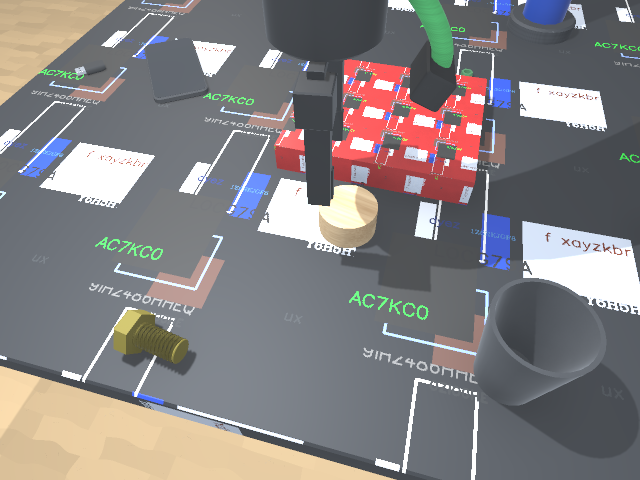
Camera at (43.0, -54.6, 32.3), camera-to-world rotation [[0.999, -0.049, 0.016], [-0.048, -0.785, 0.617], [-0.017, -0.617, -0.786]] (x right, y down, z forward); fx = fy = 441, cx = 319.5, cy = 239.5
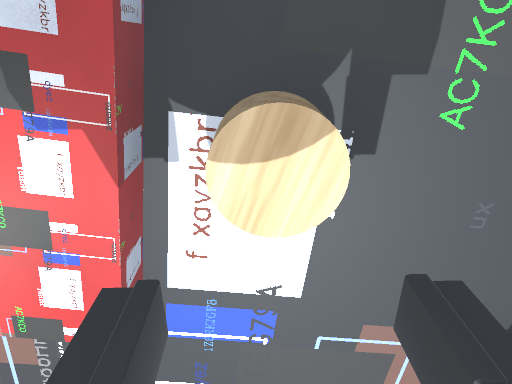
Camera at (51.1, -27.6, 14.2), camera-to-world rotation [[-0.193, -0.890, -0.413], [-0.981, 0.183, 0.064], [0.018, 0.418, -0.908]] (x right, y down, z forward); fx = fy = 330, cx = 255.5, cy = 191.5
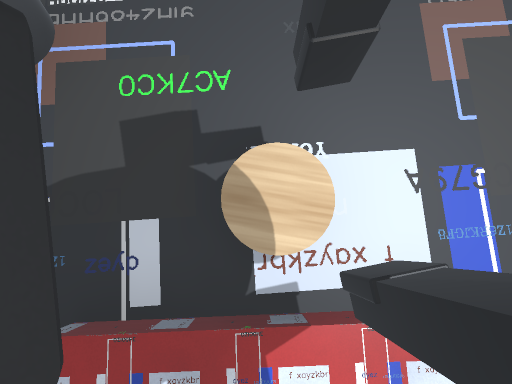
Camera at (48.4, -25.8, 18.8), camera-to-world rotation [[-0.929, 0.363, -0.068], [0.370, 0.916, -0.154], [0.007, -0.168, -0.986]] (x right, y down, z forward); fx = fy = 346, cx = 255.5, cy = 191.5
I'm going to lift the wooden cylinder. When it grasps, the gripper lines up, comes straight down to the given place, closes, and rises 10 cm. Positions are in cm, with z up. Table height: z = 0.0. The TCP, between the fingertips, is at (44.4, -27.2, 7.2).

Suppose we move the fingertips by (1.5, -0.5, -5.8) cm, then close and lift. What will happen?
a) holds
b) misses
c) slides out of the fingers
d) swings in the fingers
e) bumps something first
a

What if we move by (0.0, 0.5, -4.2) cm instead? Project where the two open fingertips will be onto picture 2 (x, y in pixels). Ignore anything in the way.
(176, 230) and (340, 227)

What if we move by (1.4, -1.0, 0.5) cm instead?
(182, 273) and (448, 268)

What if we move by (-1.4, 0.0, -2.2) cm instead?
(191, 290) and (372, 286)

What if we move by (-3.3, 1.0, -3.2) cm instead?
(184, 313) and (343, 310)
